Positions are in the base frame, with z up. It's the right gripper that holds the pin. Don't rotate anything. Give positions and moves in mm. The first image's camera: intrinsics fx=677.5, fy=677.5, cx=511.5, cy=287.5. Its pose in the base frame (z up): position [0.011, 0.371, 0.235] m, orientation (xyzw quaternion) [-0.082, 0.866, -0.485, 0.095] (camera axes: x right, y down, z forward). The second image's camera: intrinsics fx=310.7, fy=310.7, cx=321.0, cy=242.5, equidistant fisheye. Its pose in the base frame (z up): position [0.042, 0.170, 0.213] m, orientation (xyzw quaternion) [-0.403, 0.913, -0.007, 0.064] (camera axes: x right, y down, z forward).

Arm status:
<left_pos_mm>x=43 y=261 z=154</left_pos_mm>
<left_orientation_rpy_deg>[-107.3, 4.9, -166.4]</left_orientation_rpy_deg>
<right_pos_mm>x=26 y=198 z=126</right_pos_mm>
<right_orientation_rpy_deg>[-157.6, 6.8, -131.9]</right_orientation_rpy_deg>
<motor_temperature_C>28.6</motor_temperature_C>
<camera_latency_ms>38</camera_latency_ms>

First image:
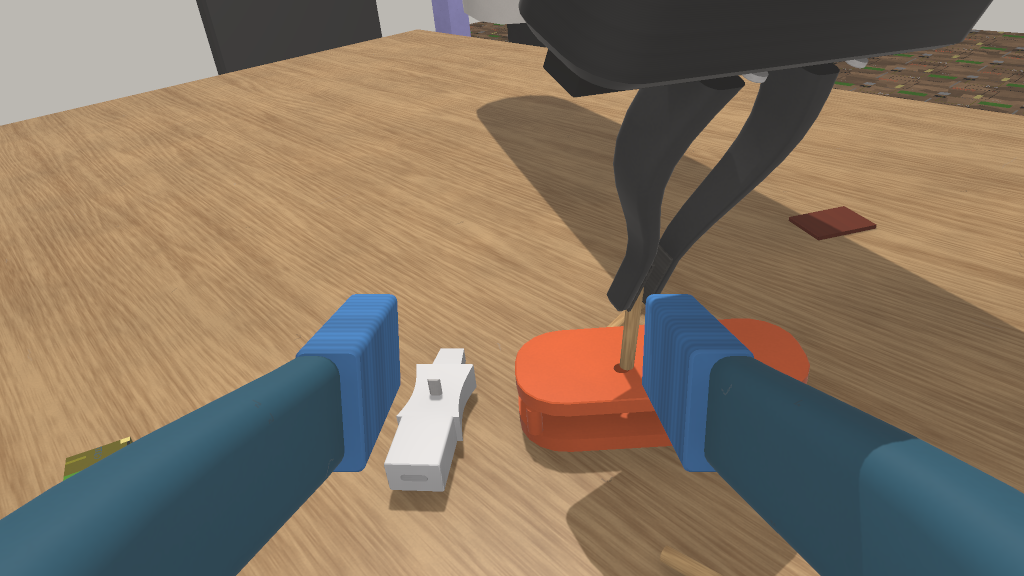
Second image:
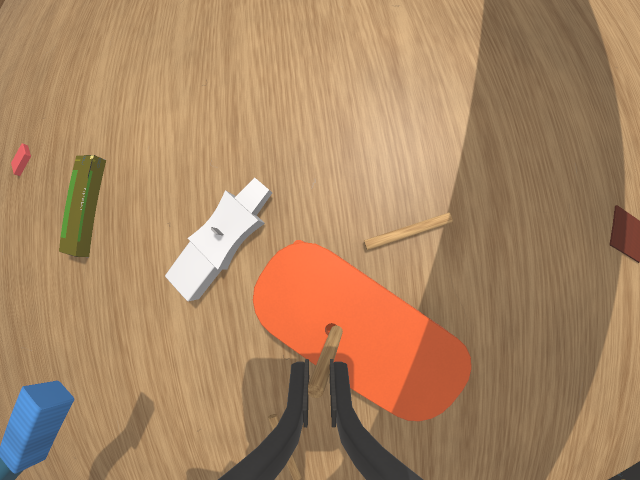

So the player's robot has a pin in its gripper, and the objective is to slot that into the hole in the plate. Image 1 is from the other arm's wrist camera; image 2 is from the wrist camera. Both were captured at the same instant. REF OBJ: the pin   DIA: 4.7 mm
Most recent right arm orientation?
[-157.6, 6.8, -131.9]
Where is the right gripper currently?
x=26 y=198 z=126
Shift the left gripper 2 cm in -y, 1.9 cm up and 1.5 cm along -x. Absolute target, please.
x=28 y=241 z=173
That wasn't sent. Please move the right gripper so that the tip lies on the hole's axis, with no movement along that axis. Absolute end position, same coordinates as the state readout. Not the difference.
x=27 y=199 z=126
